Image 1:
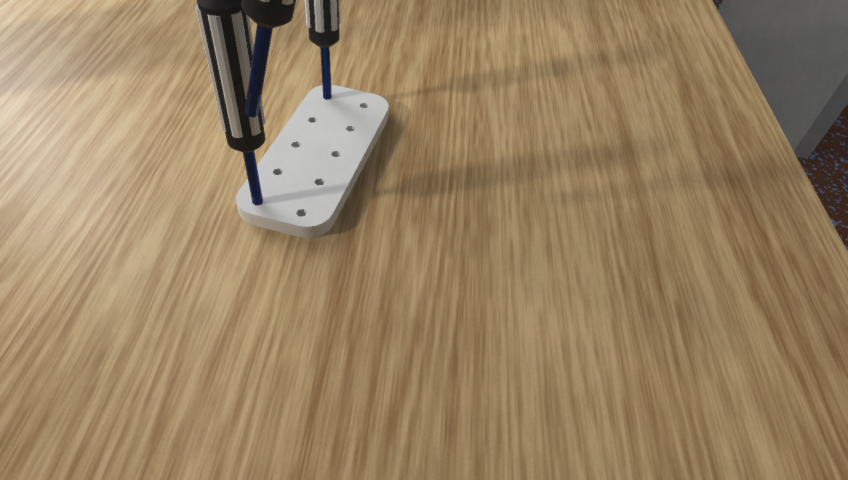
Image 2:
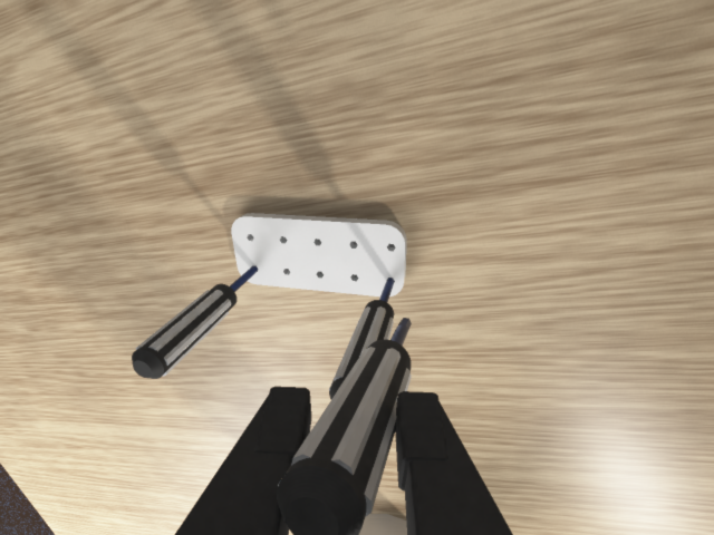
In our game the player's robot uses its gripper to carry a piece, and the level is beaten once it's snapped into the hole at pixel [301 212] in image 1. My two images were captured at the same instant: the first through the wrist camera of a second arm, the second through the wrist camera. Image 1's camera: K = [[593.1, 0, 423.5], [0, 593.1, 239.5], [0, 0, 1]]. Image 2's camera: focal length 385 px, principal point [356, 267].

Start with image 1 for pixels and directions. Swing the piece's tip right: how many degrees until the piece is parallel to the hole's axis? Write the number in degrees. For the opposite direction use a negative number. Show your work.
Tip at [251, 113]
30 mm back along its center line: [263, 38]
If it were straight, that would be at [237, 31]
The difference has a component of 24.6 px right
At about 3.44 px/mm, that's 24.6 / 3.44 = 7.2 mm
Its tail end leans asin(7.2 / 30) = 14° that way, so its tip points left
=> 14

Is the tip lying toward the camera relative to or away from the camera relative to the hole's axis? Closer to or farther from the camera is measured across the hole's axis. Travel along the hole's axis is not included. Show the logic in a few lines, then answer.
Image 1: tip at [251, 113], hole at [301, 212]
Image 2: tip at [405, 322], hole at [391, 247]
Let g be the gap along the axis, d the offset away from image 1's camera, and s the offset to the right in image 1
s ≈ -13.3 mm
In image 1 it looks 34.8 mm out along the axis: 0.7 g + 0.71 d + 0.03 s = 34.8
In image 2 it looks 17.0 mm across the axis (right is positive): -0.65 d - 0.76 s = 17.0
Solving: g = 61.0 mm, d = -10.6 mm
=> Toward

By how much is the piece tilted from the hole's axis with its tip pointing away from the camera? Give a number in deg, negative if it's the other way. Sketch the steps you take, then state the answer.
If it were straight, the piece would be seen about 54° from end-on
It's seen about 49° from end-on
Its tail end leans 54 - 49 = 5° toward the camera, so its tip points away from the camera
=> 5

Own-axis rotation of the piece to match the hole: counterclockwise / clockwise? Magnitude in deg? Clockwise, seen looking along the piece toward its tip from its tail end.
Hard to tell from this view: probably between 5° clockwise and 26° counterclockwise. I'd look again from closer, or from another side.
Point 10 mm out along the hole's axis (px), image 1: [299, 196]
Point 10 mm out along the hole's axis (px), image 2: [388, 254]
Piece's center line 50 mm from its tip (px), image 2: [379, 378]
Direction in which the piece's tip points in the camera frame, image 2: [0.26, -0.17, 0.95]
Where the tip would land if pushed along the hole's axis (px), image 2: [420, 260]
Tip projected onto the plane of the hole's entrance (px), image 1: [271, 234]

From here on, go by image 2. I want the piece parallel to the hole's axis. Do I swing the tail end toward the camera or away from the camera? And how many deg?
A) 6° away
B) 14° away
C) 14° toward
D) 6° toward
B

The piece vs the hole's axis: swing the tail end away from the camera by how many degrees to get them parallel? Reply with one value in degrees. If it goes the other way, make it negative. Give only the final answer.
14

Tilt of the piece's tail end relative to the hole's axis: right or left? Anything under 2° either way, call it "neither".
Left

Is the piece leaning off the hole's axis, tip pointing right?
Yes
